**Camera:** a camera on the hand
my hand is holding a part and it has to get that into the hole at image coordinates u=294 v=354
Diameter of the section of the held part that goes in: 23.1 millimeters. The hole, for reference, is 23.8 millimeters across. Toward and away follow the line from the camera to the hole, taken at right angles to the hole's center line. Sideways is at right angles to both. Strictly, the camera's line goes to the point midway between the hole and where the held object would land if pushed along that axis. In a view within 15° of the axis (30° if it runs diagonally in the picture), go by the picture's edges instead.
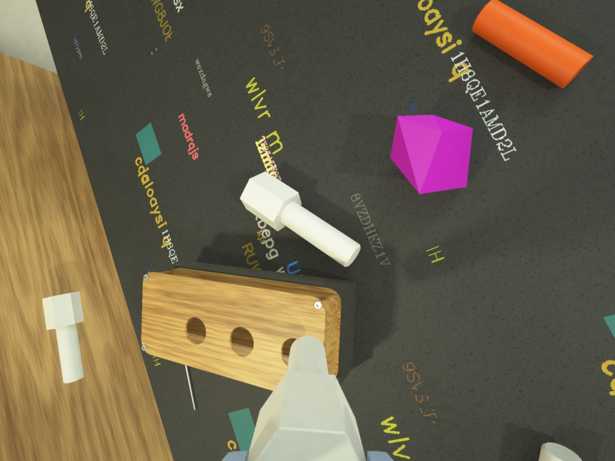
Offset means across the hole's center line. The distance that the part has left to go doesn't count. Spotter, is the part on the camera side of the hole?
Yes

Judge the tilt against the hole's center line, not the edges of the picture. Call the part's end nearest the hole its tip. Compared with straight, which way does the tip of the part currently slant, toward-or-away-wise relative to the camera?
Away from the camera

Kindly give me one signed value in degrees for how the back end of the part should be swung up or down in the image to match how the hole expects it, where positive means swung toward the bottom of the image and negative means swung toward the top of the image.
-15°
